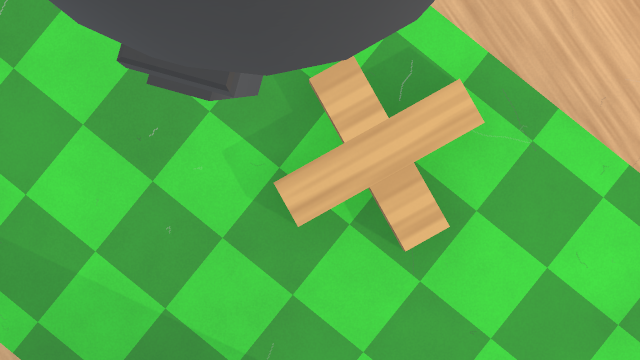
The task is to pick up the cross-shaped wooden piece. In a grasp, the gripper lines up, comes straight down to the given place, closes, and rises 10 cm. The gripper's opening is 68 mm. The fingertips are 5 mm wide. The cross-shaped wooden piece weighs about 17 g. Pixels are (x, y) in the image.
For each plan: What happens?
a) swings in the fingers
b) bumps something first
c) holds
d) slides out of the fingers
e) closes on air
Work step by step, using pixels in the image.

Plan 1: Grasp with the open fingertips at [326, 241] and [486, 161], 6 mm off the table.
Way in: clear.
The fingers overlap it by 5 mm from their tips.
Width at the pads: 18 mm
Once gripped, the pads press on it head-on.
Weight: about 17 g
Center of mass: [378, 153], 21 mm horizontally from the middle of where it's gripped
The pads can hold that.
Answer: c
